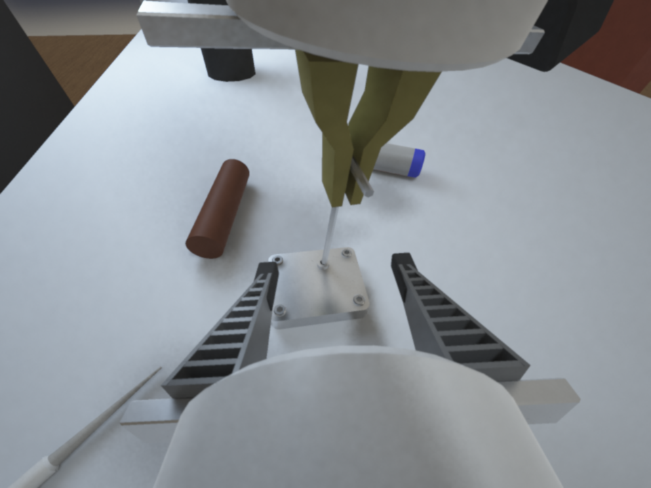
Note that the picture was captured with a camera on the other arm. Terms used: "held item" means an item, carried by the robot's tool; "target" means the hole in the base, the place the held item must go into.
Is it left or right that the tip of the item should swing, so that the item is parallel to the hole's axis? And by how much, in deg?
5° right
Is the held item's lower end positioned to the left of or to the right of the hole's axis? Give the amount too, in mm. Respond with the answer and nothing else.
0.6 mm right
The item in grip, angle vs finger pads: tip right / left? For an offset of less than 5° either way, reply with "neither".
neither
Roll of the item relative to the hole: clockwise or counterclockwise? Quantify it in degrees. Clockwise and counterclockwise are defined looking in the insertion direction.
Can't tell exactly from this view: somewhere between 28° clockwise and 22° counterclockwise. I'd look again from closer, or from another side.
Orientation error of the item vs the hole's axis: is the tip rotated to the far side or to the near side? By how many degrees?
1° to the near side
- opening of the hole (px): (323, 262)
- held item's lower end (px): (324, 262)
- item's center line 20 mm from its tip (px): (328, 240)
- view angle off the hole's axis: 36°
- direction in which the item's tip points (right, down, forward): [-0.12, 0.65, 0.75]
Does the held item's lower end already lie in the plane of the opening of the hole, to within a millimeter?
yes
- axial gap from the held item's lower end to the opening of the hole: 0.3 mm
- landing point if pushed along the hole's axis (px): (324, 262)
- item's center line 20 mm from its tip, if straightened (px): (325, 240)
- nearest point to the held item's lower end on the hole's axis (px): (323, 261)
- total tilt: 5°
